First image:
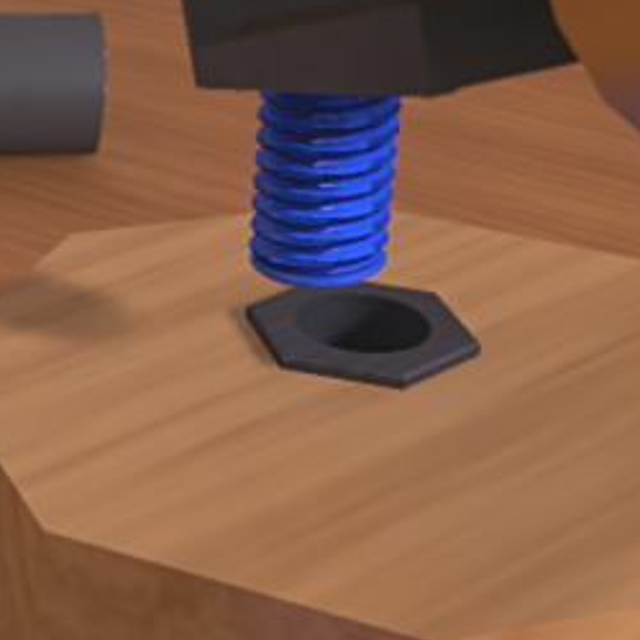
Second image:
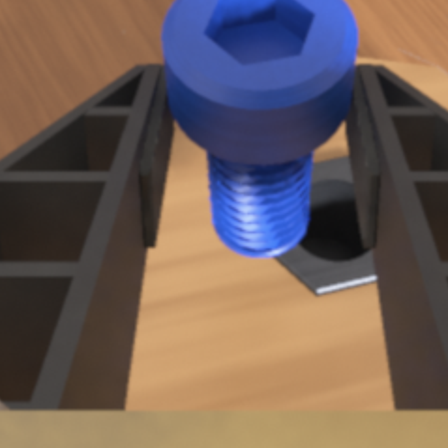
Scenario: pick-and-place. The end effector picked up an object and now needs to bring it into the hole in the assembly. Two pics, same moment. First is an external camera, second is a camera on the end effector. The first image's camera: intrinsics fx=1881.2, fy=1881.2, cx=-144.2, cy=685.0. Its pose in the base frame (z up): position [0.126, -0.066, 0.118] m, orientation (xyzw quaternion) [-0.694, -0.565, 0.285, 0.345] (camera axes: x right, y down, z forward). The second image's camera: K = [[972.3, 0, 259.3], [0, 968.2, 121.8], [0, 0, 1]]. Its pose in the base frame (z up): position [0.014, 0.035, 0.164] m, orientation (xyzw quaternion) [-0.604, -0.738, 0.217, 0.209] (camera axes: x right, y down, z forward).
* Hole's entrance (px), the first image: x=362, y=322
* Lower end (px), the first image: x=316, y=262
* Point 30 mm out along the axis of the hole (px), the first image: x=402, y=86
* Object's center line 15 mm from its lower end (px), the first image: x=326, y=135
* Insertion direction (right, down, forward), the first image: [0.01, 0.80, 0.60]
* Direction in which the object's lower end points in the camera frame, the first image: [0.07, 0.81, 0.58]
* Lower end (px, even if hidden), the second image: x=259, y=217
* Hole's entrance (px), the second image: x=335, y=219
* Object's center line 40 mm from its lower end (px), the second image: x=259, y=54
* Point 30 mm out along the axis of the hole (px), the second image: x=356, y=124
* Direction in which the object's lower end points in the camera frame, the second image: [0.00, 0.61, 0.79]
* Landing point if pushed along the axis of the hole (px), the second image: x=256, y=256
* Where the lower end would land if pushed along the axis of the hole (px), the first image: x=300, y=369
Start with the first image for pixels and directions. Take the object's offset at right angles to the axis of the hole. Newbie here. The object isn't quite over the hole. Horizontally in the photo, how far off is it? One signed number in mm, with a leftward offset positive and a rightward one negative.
+6.5 mm
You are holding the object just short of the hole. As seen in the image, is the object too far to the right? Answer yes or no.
No
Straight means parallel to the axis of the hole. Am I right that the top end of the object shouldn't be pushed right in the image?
No
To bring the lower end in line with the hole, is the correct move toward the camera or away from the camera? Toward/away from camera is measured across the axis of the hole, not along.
Away
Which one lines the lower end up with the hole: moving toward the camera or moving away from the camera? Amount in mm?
Away, 14.9 mm
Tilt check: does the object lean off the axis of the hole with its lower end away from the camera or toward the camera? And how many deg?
Toward, 0.4 degrees
